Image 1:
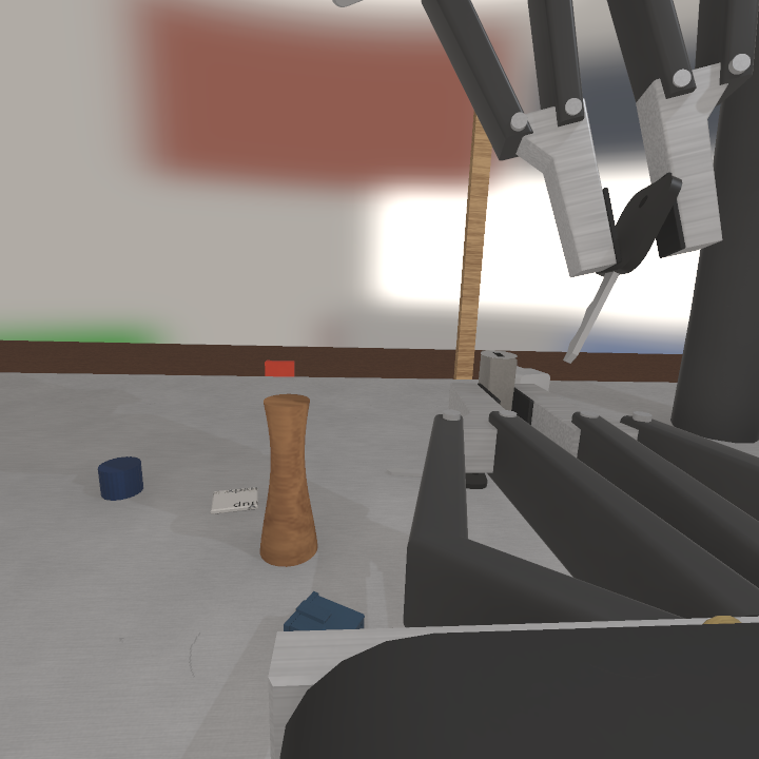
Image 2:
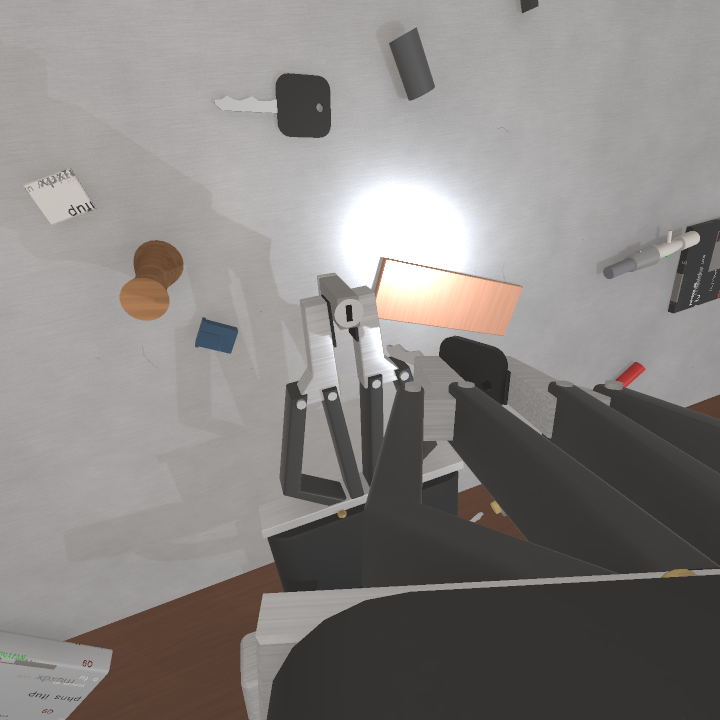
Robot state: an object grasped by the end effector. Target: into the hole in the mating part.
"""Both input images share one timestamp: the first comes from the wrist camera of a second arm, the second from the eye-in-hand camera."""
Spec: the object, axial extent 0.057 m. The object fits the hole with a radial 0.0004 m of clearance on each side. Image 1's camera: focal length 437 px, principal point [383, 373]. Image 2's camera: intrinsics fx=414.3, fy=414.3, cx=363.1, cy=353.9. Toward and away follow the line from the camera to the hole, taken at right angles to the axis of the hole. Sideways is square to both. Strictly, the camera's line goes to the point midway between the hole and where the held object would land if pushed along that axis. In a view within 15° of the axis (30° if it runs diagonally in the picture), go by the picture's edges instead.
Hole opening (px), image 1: [498, 354]
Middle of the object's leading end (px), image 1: [566, 362]
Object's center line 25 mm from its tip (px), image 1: [604, 287]
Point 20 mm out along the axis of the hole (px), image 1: [504, 297]
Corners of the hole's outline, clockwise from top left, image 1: [492, 352], [499, 352], [505, 357], [498, 356]
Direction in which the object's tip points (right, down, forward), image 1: [-0.40, 0.90, 0.16]
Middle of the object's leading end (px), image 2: [388, 347]
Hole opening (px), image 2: [349, 313]
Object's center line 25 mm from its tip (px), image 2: [431, 363]
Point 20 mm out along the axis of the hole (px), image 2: [365, 332]
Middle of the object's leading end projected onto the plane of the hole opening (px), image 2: [386, 344]
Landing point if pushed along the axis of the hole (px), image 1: [565, 368]
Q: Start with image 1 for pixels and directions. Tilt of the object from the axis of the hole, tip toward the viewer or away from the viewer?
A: Toward
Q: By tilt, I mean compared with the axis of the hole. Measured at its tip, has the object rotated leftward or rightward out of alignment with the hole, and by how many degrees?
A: Leftward, 18°
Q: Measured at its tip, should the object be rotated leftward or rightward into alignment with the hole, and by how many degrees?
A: Rightward, 18°
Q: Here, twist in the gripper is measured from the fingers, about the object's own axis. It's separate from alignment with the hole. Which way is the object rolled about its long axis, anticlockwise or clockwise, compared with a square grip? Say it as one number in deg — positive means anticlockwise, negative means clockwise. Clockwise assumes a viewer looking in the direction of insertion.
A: +1
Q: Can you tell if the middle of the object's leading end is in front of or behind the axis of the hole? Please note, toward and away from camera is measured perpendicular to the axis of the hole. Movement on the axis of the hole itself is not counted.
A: In front
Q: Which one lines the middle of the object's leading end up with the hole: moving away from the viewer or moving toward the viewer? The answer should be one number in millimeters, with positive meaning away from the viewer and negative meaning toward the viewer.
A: +11
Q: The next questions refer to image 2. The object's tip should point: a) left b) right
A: b
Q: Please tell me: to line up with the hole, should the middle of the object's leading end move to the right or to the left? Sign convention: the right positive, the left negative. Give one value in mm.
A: -3
